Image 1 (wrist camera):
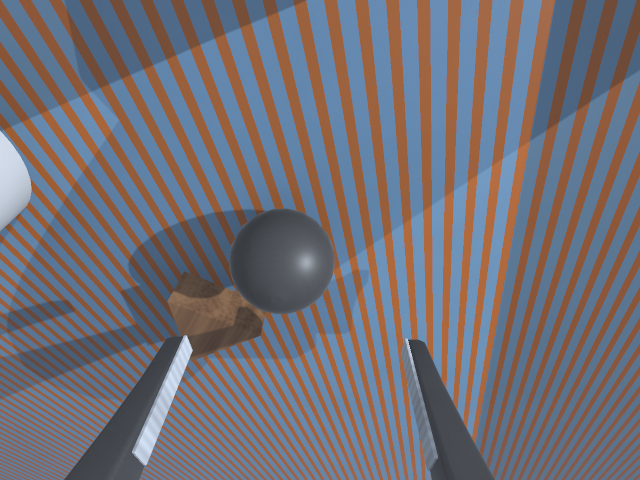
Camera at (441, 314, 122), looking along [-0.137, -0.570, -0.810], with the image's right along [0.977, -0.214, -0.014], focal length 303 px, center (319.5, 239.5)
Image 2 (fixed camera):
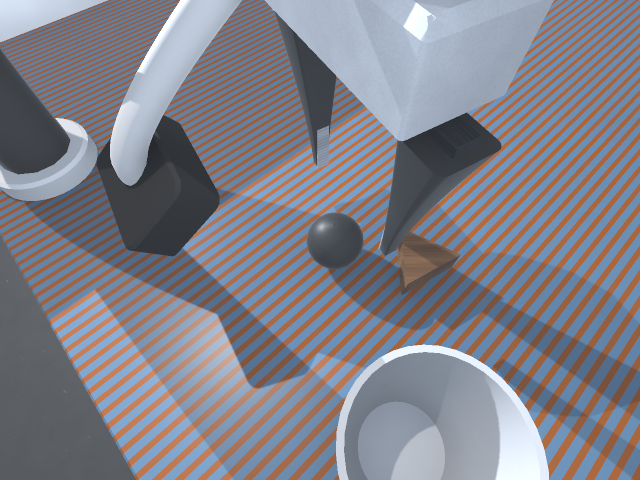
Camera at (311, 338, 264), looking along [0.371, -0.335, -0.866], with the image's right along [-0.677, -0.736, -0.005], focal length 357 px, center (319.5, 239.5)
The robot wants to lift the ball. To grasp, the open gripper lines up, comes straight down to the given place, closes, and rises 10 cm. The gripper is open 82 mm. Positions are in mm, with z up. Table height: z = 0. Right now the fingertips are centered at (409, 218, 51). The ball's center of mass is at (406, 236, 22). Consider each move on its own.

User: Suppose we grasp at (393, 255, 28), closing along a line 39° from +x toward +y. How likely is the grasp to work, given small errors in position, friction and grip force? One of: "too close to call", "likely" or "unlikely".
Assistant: unlikely

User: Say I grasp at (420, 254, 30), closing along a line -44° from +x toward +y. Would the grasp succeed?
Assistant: No.

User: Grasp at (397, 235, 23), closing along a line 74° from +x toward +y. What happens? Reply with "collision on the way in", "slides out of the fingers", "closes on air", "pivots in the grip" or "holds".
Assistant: holds

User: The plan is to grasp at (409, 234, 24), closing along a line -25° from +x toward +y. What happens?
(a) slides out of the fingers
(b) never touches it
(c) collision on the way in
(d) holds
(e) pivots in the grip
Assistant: d

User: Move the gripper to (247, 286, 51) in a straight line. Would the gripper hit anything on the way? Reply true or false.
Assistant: true

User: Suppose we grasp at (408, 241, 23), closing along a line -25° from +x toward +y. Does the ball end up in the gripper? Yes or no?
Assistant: Yes

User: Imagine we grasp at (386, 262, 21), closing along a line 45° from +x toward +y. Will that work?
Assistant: No

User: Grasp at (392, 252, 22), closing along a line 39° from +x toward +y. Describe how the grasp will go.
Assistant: A finger catches its edge, and pushes it aside.

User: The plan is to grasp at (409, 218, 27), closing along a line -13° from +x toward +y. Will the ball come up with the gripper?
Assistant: No.

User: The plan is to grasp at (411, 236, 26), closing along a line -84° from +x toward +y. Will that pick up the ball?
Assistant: Yes.

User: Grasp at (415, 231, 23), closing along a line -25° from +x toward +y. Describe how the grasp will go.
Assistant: It's held firmly, and lifts cleanly.

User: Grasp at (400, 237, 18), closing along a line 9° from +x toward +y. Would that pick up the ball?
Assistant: Yes.
